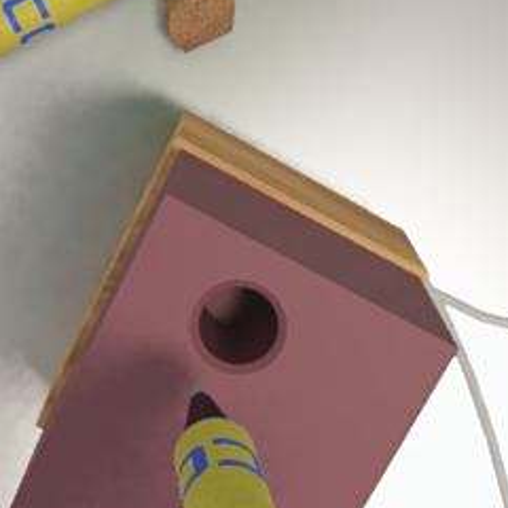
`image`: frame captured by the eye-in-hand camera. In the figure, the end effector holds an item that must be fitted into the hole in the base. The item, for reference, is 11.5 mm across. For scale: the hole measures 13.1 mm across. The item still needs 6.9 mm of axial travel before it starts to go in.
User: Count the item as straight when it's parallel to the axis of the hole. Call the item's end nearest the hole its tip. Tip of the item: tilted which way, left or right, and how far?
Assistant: 7.2° to the left
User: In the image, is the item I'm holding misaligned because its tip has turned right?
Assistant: No
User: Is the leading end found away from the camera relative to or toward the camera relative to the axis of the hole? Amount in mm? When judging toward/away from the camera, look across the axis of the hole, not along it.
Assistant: away, 8.2 mm
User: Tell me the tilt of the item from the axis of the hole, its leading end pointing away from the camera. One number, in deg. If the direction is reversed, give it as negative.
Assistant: -3.5
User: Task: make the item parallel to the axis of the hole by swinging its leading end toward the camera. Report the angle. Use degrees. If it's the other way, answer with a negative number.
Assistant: -3.5
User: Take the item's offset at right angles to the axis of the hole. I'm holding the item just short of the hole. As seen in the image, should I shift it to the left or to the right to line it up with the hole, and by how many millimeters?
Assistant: To the right, 6.1 mm
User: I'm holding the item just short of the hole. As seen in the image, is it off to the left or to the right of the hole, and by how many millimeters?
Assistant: To the left, 6.1 mm
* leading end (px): (196, 386)
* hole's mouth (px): (238, 328)
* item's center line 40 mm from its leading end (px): (224, 493)
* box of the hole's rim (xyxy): [198, 288, 278, 367]
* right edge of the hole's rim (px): (278, 331)
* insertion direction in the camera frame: [-0.05, -0.38, 0.92]
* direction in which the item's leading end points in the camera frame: [-0.17, -0.44, 0.88]
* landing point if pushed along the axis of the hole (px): (198, 374)
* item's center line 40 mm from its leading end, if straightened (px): (187, 474)
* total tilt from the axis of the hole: 8.0°
